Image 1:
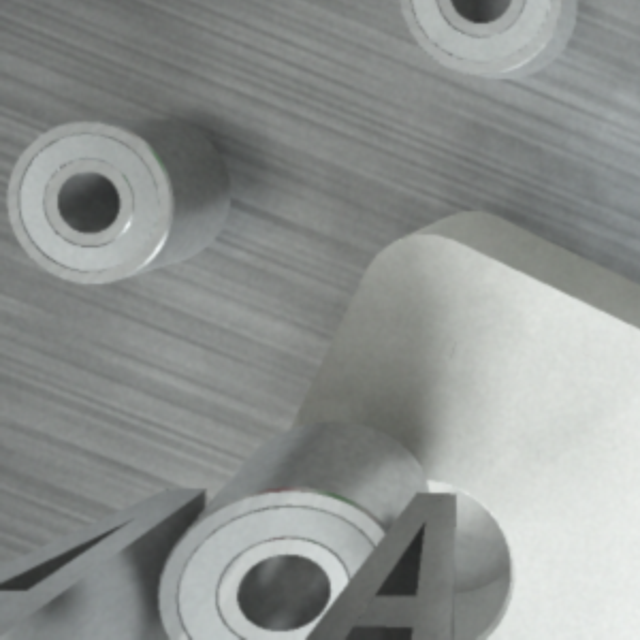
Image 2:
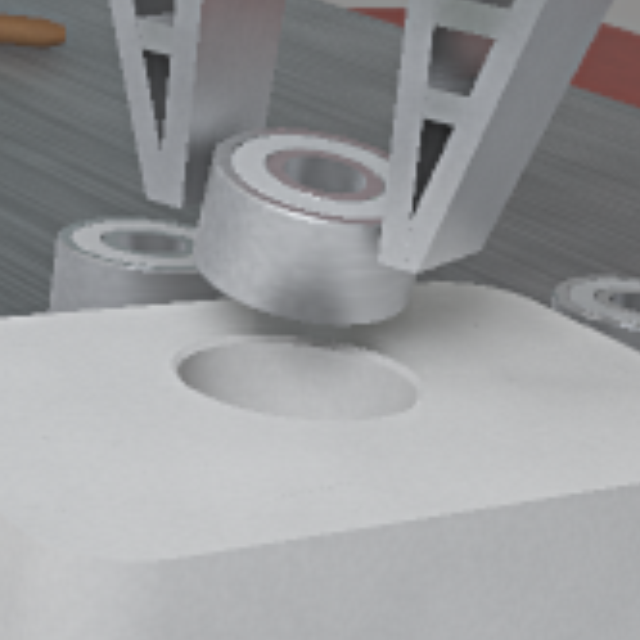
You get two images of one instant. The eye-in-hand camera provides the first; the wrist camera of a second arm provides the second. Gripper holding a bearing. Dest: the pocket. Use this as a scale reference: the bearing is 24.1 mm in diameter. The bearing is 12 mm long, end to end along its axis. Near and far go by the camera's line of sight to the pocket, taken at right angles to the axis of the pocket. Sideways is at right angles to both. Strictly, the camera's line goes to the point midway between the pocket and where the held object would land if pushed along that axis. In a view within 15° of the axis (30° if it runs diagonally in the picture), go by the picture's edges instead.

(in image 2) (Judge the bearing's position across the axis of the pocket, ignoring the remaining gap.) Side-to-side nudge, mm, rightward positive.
1.1 mm
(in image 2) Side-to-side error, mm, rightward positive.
-1.1 mm
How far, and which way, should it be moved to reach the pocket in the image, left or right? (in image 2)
1.1 mm right
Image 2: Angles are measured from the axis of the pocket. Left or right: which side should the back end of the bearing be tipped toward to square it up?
Left
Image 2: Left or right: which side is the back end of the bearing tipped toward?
Right
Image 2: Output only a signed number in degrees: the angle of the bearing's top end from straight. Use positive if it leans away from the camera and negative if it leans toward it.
-9.2
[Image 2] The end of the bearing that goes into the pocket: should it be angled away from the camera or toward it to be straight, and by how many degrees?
Toward the camera, 9.2°
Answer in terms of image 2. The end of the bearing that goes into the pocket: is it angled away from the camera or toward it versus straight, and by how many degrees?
Away from the camera, 9.2°
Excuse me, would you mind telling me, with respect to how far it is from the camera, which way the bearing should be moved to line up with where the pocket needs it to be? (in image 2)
Nearer the camera
